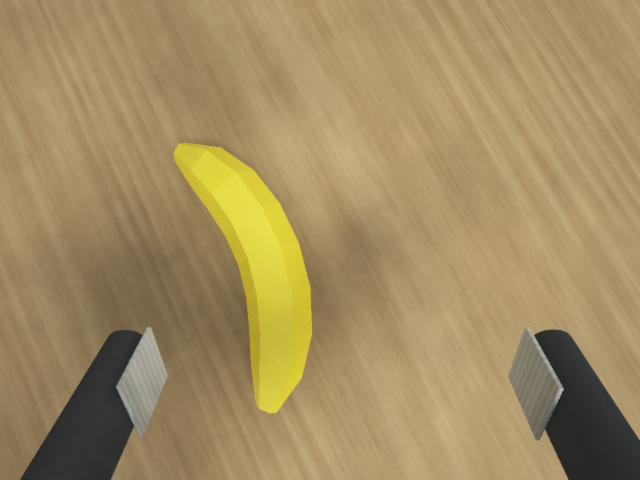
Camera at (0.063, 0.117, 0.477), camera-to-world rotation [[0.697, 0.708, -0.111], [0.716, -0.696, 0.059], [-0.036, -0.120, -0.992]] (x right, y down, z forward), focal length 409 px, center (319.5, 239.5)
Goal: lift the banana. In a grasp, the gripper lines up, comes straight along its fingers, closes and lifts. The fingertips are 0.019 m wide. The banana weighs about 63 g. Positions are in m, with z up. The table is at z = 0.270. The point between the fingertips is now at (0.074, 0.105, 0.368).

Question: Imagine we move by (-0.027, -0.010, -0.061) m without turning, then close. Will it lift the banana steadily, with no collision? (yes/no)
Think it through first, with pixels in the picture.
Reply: Open fingertips: (160, 299) and (383, 298)
Their height above the table: 0.037 m
Way in: clear.
Between the pads: nothing. They close 0.007 m short of it.
Answer: no

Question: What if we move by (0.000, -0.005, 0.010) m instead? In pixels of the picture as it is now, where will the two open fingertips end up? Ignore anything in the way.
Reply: (128, 372) and (520, 373)

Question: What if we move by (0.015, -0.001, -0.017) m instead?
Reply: (213, 383) and (525, 384)

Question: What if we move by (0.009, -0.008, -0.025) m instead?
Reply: (192, 379) and (483, 380)

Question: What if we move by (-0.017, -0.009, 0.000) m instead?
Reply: (94, 327) and (443, 327)

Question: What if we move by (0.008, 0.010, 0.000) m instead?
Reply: (207, 348) and (566, 348)

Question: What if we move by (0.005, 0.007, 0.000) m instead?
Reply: (192, 346) and (549, 346)

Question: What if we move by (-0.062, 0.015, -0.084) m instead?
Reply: (172, 210) and (363, 207)
